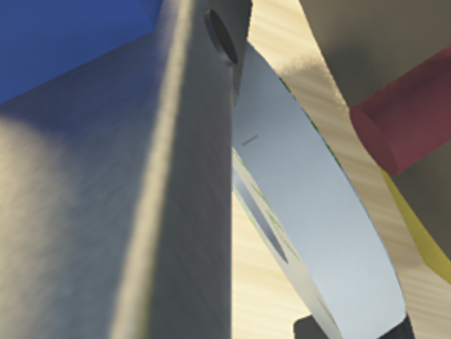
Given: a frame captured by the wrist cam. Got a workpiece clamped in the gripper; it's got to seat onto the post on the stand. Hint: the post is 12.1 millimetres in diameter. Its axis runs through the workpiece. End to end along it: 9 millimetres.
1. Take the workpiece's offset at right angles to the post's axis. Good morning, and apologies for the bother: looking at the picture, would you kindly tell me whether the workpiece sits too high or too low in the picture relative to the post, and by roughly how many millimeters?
Too high, by 2 mm
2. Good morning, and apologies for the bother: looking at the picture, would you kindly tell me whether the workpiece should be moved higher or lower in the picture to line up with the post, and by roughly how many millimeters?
Lower, by 2 mm
